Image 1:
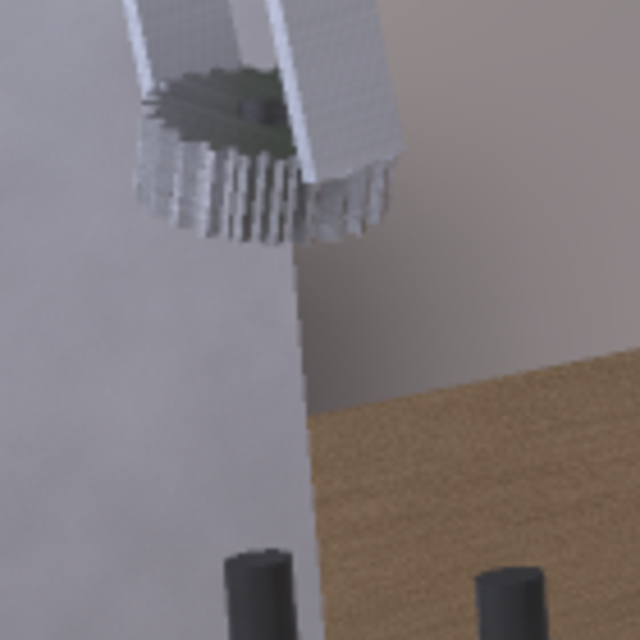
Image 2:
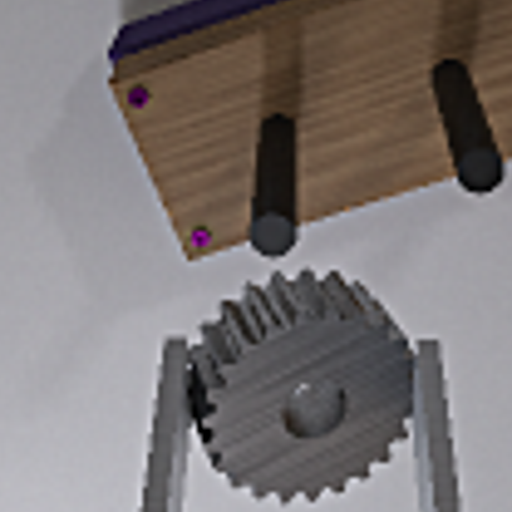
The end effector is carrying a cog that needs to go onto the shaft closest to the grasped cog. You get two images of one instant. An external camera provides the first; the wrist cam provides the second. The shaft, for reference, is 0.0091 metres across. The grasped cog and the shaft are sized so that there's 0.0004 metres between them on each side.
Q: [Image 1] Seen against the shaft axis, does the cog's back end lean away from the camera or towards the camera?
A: towards
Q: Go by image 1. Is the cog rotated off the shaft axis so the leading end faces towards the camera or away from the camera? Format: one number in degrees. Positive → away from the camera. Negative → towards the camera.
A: 15
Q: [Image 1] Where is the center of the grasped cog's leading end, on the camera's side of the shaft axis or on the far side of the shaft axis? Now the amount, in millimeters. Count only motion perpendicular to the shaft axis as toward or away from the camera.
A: 2 mm to the camera's side
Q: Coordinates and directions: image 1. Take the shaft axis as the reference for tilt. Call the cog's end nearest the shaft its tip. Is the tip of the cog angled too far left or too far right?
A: Too far left
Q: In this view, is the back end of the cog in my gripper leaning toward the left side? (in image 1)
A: No
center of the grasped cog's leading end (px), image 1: (263, 196)
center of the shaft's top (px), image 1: (257, 558)
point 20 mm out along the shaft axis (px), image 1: (245, 413)
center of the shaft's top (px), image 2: (272, 236)
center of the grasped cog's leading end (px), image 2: (290, 366)
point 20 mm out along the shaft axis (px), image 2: (270, 288)
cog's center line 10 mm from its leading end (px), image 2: (310, 402)
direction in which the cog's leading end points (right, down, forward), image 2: [-0.31, -0.50, 0.81]
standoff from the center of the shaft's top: 49 mm
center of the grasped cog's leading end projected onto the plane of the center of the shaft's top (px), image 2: (292, 221)
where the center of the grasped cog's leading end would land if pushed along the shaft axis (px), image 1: (293, 556)
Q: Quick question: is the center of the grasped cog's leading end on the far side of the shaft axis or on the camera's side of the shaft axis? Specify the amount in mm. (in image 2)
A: 3 mm to the camera's side
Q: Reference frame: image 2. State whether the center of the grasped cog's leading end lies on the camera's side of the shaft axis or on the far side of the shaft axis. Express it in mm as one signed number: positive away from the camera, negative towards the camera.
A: -3
